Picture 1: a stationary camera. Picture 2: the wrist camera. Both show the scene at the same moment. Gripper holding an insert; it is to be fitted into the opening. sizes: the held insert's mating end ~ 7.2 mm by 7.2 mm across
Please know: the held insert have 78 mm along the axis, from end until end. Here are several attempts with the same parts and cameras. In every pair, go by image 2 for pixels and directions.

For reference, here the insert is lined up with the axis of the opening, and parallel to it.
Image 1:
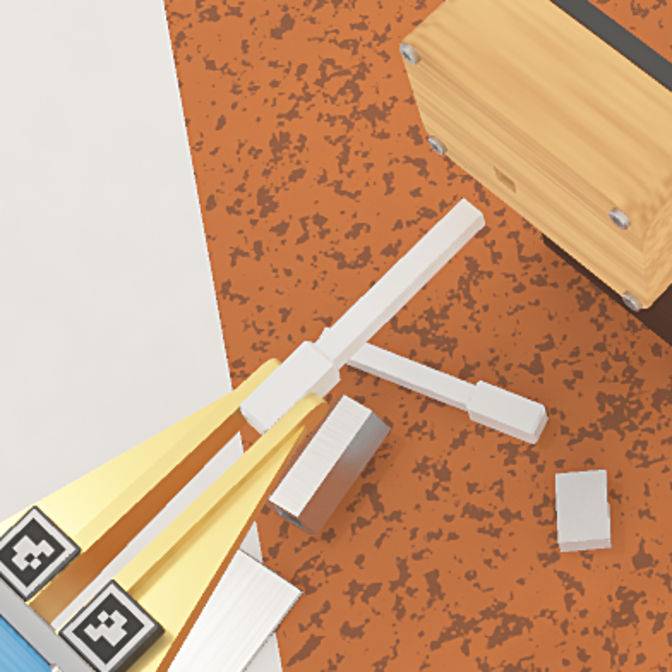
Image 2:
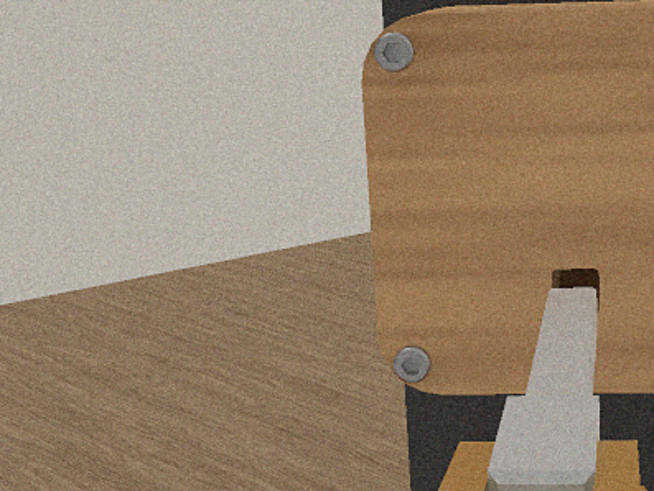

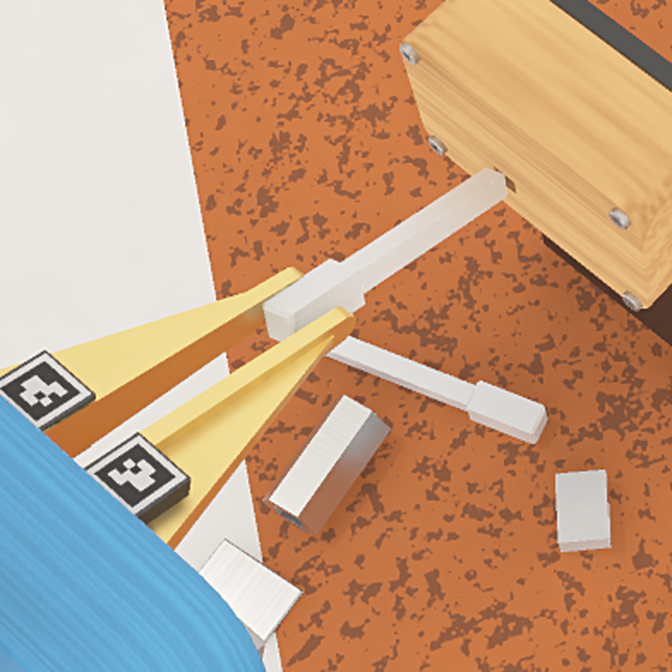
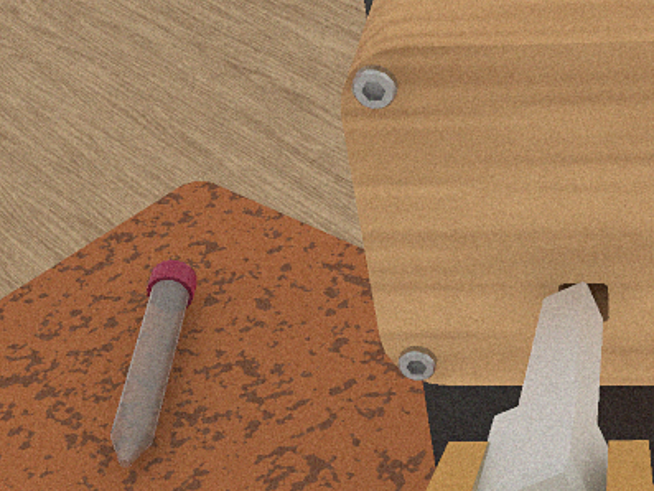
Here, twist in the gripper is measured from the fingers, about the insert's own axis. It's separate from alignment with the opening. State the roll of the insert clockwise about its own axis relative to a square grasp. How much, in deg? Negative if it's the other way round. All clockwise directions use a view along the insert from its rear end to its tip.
-23

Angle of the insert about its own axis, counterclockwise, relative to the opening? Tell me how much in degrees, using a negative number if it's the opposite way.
23

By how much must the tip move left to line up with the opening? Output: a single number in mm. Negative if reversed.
-1.5
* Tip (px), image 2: (573, 311)
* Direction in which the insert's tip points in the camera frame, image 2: [0.07, -0.25, 0.97]

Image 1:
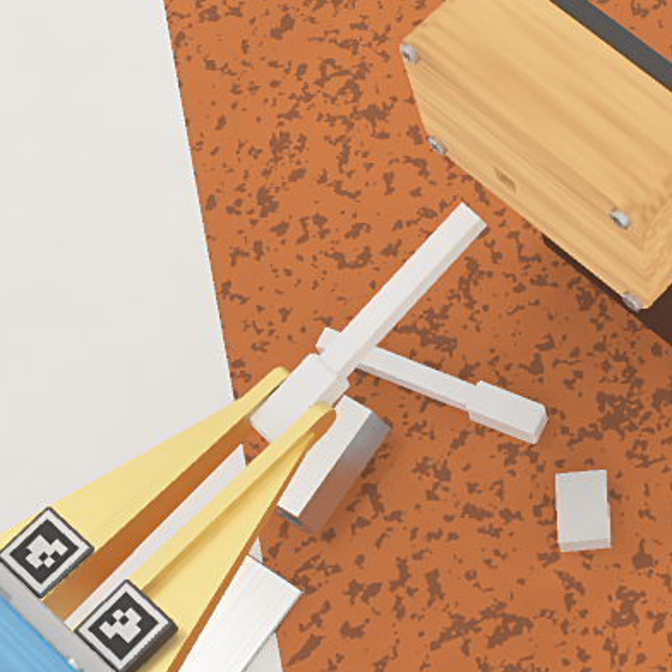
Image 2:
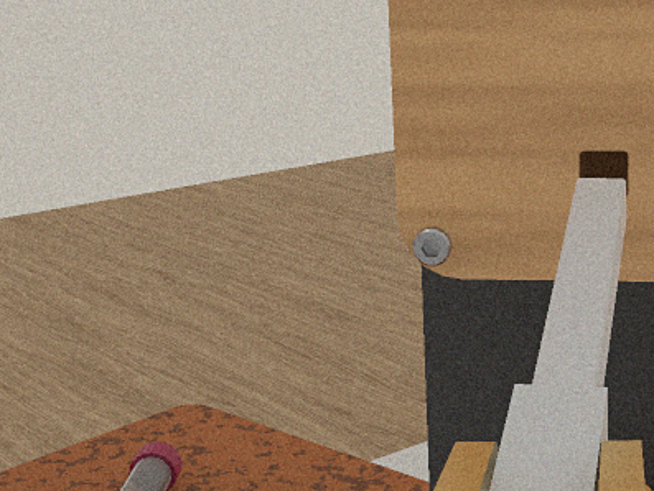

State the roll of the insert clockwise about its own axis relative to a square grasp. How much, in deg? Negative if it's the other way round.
1

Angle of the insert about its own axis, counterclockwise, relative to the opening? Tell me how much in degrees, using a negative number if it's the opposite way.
0

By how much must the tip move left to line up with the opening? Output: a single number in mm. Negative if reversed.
0.0
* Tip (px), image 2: (601, 200)
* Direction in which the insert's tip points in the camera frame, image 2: [0.12, -0.51, 0.85]
